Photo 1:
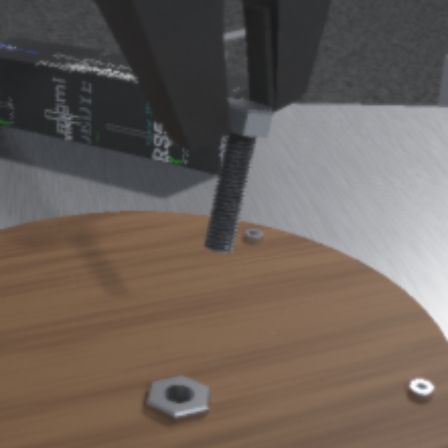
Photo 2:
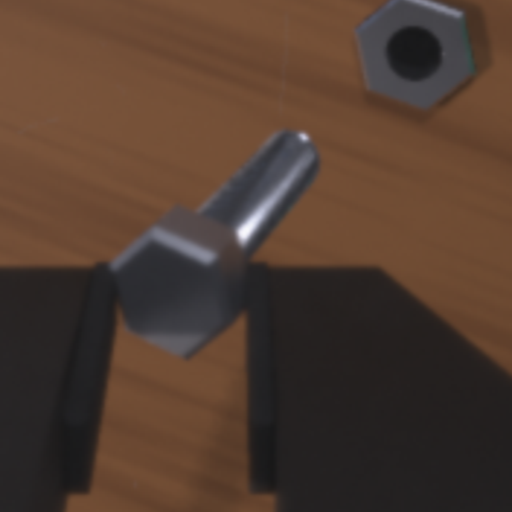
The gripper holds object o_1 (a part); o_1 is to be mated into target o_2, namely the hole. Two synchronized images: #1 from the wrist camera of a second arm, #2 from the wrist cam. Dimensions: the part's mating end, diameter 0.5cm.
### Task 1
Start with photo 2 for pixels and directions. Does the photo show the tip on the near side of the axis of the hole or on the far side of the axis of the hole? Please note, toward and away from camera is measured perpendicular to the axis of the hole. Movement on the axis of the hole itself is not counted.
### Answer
Far side
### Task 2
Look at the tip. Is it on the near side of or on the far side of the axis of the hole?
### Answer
Far side
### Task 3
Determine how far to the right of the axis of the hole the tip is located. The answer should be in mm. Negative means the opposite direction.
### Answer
-8
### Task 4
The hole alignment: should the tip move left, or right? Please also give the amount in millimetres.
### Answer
Right, 8 mm
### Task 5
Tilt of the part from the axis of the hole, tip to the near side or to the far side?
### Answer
Near side
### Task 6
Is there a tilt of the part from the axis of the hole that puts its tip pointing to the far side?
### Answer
No
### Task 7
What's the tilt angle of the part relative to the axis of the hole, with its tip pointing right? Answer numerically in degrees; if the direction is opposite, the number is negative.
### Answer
10.7
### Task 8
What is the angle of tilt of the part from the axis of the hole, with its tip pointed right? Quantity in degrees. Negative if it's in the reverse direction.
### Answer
10.7
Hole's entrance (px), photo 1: x=179, y=393
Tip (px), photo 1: x=218, y=248
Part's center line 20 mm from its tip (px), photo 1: x=243, y=131
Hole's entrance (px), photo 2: x=414, y=53
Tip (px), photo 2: x=292, y=158
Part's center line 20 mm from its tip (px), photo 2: x=194, y=267
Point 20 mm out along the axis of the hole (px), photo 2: x=401, y=128
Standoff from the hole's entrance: 25 mm
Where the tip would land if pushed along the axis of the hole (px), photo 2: x=327, y=61
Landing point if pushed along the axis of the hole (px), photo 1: x=209, y=374
